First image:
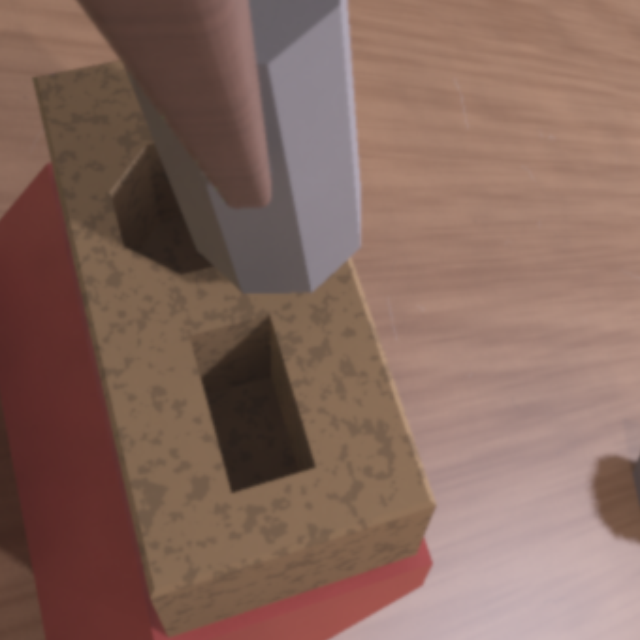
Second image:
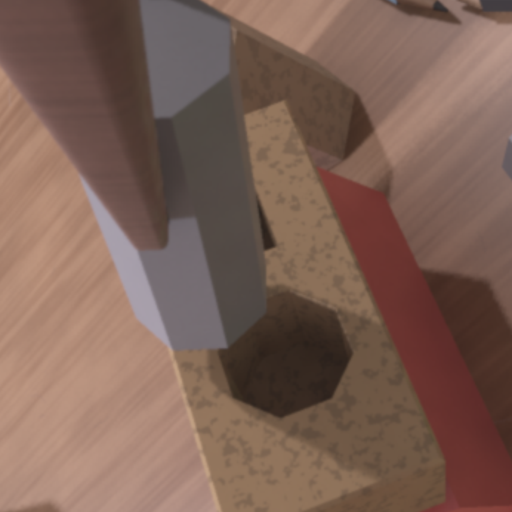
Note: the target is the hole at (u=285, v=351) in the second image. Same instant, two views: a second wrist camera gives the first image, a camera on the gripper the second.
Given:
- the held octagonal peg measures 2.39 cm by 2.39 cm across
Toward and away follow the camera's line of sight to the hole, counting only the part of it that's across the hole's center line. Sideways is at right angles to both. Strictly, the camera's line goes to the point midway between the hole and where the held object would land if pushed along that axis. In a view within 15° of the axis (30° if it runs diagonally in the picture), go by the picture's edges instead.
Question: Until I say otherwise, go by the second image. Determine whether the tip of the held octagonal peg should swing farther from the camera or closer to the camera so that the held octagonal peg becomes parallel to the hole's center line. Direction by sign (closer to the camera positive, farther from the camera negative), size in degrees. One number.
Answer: -2
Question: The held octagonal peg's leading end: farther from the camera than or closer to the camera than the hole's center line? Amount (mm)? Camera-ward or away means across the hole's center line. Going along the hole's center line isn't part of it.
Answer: farther, 13.2 mm
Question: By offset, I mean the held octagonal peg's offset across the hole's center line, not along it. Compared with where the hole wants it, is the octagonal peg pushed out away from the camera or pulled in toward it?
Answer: Pushed out
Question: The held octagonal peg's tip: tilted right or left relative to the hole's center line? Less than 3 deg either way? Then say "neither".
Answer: left
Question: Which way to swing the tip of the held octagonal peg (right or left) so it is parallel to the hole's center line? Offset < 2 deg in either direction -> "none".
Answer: right
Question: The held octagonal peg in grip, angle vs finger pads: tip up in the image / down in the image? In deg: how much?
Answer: down, 4 deg
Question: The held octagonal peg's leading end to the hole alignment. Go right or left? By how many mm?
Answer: right, 9.5 mm
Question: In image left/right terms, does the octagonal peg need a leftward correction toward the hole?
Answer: No
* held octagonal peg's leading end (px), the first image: (280,218)
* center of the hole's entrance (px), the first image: (194,200)
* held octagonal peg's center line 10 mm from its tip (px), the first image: (273,189)
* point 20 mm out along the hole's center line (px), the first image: (185,132)
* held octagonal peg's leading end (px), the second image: (202,292)
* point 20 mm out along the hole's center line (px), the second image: (268,307)
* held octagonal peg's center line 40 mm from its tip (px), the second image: (166,157)
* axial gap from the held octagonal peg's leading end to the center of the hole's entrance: 10.9 mm
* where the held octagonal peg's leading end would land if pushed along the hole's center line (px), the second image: (214,316)
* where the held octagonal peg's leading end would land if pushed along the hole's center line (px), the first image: (280,251)
